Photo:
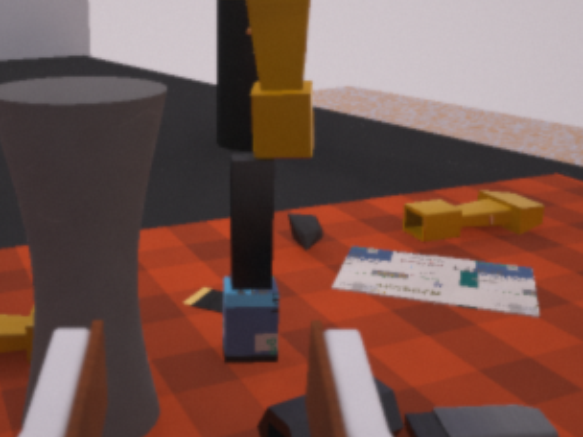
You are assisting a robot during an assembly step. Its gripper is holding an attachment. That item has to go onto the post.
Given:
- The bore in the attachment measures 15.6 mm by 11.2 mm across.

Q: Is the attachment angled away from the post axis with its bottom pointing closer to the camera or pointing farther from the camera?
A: farther

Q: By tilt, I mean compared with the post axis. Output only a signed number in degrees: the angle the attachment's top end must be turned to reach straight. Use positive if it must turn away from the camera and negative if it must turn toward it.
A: 8

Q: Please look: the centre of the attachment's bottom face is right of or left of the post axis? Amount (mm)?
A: 11 mm right

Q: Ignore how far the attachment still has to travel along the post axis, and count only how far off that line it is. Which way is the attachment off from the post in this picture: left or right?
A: right

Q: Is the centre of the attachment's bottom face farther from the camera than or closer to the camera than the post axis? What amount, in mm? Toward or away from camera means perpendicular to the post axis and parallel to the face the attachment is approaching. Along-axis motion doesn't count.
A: Can't tell exactly from this view: somewhere between 3 mm farther and 15 mm farther. I'd look again from closer, or from another side.

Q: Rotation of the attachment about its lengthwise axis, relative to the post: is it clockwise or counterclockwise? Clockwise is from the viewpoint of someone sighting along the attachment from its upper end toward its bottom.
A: clockwise

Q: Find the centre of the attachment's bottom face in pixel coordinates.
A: (284, 150)

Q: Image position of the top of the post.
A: (252, 157)

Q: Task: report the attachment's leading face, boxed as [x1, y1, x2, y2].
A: [253, 142, 313, 158]

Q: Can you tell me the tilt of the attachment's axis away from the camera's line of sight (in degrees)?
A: 69

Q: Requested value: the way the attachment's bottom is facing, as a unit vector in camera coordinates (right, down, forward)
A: [0.06, 0.93, 0.36]

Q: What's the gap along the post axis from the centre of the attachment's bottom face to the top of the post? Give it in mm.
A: 2 mm

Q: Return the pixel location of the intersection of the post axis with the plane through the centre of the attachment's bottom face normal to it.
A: (252, 152)

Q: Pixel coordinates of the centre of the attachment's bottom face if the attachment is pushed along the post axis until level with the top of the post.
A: (284, 154)
